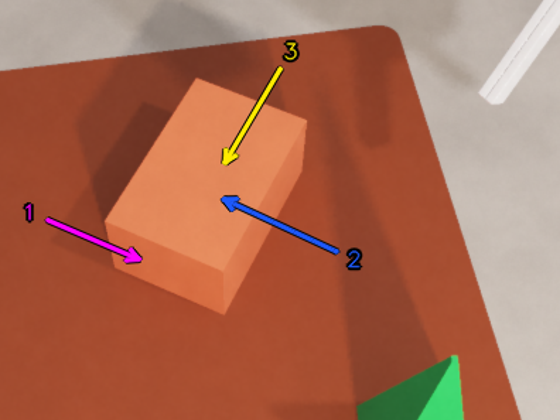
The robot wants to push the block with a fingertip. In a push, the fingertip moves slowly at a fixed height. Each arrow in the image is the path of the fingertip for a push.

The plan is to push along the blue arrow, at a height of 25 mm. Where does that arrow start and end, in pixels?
From [336, 251] to [224, 199]

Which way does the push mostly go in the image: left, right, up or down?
left

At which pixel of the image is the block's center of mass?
[210, 194]

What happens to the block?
It slides along with almost no turn.
